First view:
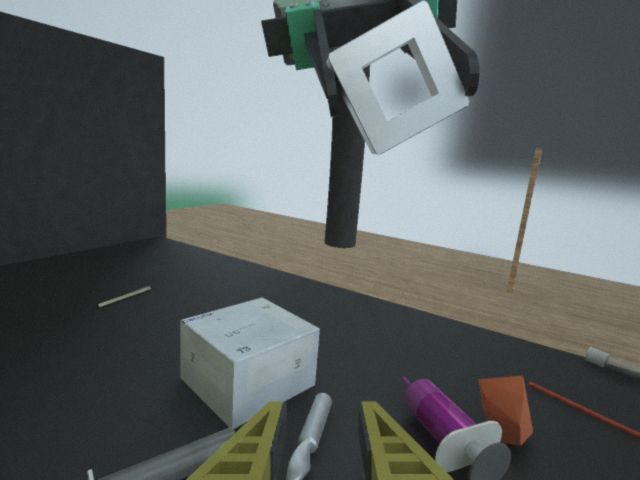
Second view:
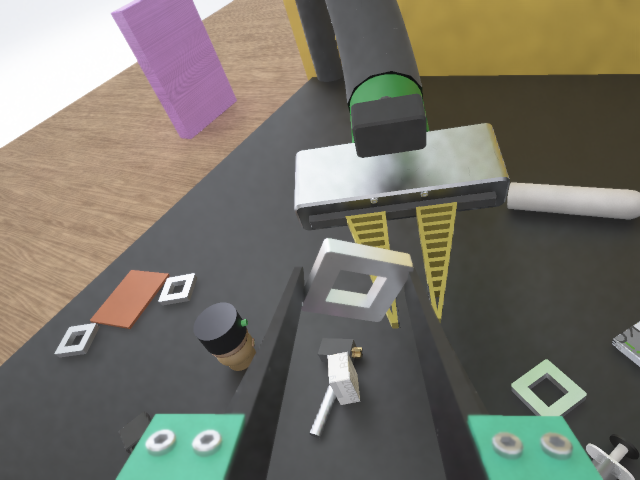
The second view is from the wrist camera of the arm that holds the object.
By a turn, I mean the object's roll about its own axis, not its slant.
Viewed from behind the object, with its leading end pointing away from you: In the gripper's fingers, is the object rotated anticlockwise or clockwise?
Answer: Clockwise
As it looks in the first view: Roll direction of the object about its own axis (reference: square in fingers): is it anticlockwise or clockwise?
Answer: Anticlockwise
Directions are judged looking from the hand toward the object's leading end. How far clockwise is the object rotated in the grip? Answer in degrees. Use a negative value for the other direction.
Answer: 20
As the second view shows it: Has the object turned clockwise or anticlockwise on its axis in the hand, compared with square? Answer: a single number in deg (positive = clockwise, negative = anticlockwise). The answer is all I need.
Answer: 20
